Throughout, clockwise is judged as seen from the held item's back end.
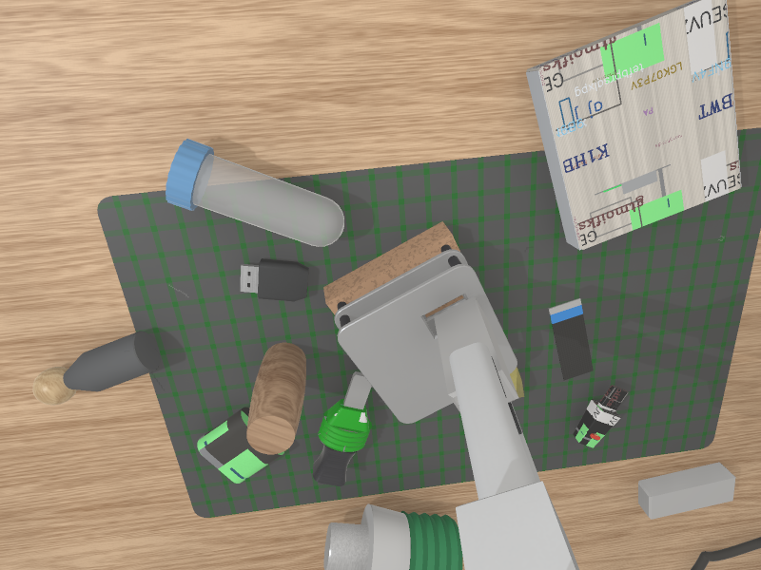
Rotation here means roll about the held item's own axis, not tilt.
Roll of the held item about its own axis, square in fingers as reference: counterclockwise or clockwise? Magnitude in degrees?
counterclockwise, 6°
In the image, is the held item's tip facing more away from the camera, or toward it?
away
